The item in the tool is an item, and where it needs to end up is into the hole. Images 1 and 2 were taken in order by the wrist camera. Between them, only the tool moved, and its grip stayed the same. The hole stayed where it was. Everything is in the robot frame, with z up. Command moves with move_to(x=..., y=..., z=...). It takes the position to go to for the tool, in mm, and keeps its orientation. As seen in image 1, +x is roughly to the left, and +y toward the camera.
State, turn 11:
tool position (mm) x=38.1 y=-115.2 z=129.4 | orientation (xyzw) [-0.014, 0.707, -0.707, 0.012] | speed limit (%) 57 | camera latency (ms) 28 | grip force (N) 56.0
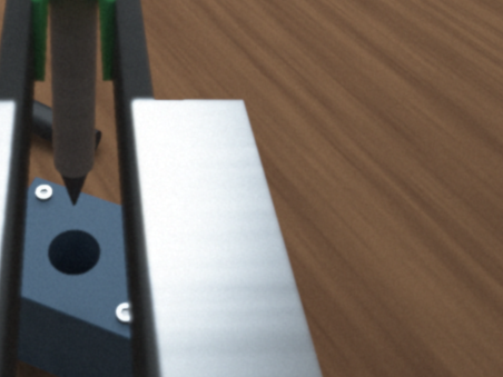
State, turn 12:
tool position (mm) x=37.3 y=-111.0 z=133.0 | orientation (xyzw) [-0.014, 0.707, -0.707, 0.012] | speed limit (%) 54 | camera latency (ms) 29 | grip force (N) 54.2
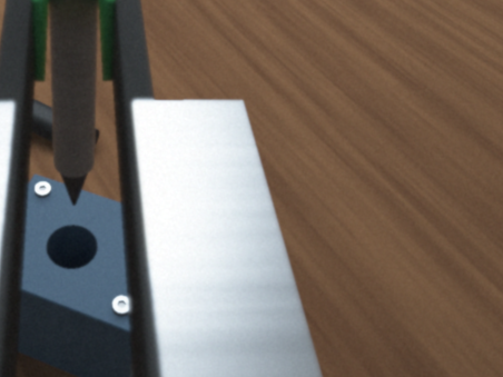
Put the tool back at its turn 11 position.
move_to(x=38.1, y=-115.2, z=129.4)
